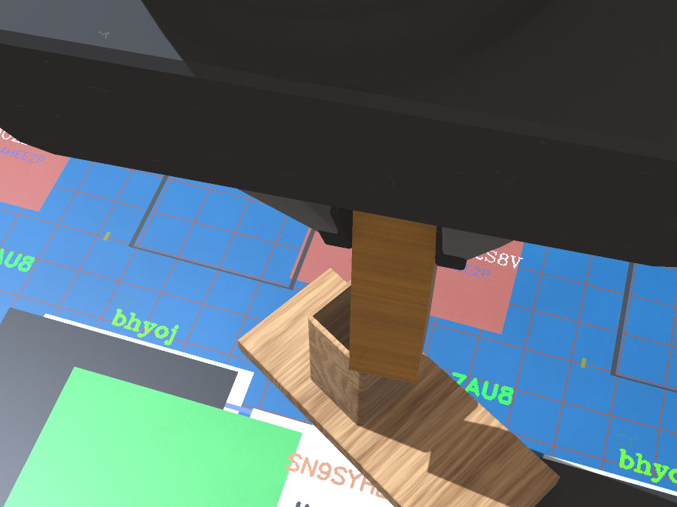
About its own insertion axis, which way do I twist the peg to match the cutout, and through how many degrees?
Clockwise, through 34 degrees.
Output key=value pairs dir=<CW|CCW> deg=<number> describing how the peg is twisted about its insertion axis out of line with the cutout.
dir=CCW deg=34
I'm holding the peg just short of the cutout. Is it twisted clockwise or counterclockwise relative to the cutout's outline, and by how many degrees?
Counterclockwise, 34 degrees.
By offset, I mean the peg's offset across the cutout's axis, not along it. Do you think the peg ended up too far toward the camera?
Yes
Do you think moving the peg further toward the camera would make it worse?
Yes
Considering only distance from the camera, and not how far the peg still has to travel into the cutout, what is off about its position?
It is too close to the camera
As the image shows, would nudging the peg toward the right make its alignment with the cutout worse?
Yes
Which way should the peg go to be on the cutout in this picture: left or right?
left
